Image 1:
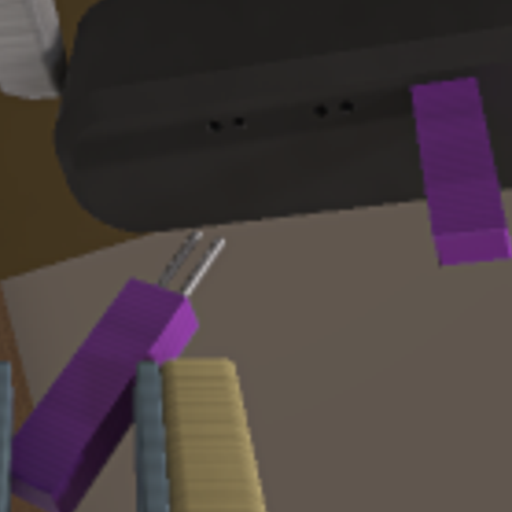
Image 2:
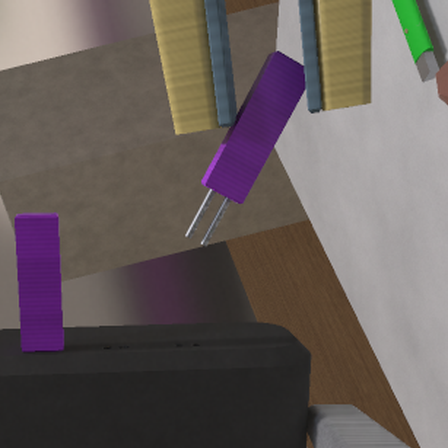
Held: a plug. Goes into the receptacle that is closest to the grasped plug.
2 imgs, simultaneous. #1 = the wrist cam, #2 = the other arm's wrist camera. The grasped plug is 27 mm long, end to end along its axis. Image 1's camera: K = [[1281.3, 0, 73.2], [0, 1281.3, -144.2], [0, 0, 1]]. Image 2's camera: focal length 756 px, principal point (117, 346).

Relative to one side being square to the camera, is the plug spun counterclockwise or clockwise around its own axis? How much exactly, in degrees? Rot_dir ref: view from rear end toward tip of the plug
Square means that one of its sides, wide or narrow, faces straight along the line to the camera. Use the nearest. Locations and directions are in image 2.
Hard to tell from this view: somewhere between 1 degree counterclockwise and 29 degrees counterclockwise. I'd look again from closer, or from another side.
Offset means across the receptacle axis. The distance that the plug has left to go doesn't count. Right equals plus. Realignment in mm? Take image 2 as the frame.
-1.1 mm
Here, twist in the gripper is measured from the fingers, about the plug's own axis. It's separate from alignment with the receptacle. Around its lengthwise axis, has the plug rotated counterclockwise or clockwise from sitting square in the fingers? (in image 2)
Counterclockwise
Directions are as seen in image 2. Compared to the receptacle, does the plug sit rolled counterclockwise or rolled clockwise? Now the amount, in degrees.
Unclear from this view: probably between 4 degrees clockwise and 24 degrees counterclockwise. I'd look again from closer, or from another side.
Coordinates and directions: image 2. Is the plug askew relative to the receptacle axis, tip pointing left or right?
Left
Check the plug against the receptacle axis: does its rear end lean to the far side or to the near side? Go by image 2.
Far side
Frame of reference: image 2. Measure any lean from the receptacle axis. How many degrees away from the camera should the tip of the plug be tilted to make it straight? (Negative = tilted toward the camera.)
5°
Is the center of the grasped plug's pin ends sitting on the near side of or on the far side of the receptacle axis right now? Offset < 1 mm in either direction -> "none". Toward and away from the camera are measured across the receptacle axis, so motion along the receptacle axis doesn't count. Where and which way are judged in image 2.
none
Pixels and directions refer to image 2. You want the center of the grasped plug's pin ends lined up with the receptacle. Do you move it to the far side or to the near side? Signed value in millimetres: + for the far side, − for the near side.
0.5
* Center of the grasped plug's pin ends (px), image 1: (208, 237)
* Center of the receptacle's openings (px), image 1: (226, 124)
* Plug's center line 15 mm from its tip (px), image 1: (118, 367)
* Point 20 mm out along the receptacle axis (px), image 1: (219, 277)
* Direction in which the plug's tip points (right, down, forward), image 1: [0.57, -0.53, 0.63]
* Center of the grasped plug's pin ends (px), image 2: (195, 240)
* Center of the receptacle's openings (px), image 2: (187, 345)
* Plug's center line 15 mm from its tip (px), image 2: (247, 145)
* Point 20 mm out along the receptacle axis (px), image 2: (188, 211)
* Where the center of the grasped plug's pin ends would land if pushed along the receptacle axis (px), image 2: (194, 346)
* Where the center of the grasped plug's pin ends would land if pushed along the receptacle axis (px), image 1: (215, 121)
